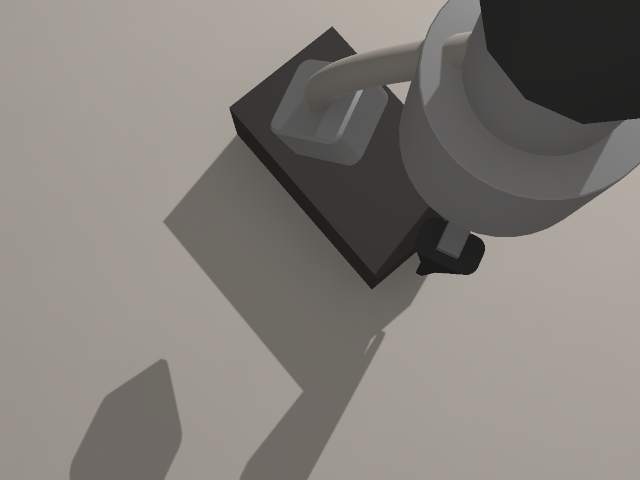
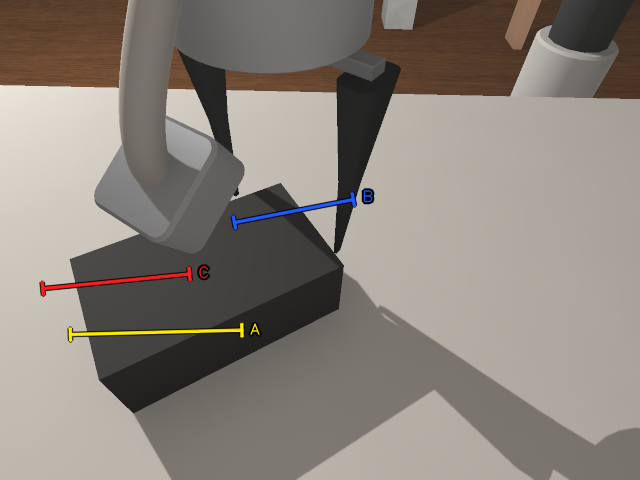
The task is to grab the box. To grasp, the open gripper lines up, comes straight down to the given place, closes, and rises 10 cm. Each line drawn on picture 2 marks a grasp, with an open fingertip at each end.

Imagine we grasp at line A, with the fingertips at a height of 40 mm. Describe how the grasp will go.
It slips out as the fingers close.
